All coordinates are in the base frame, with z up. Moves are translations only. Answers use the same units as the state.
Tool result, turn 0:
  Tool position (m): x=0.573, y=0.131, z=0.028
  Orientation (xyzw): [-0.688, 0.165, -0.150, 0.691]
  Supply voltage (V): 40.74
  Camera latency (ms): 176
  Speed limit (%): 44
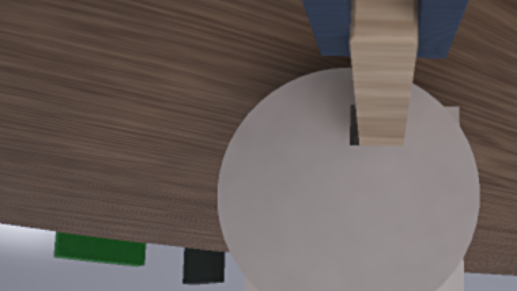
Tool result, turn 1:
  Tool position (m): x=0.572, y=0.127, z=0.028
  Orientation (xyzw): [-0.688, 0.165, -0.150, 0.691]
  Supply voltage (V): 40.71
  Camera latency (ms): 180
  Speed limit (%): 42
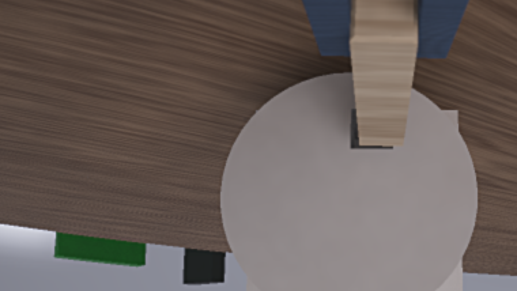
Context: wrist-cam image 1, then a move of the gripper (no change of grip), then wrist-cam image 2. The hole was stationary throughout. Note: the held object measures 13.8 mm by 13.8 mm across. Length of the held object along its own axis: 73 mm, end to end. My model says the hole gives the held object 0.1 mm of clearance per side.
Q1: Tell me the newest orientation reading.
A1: [-0.688, 0.165, -0.150, 0.691]
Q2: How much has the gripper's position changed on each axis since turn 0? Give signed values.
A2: x=-0.001, y=-0.004, z=0.000
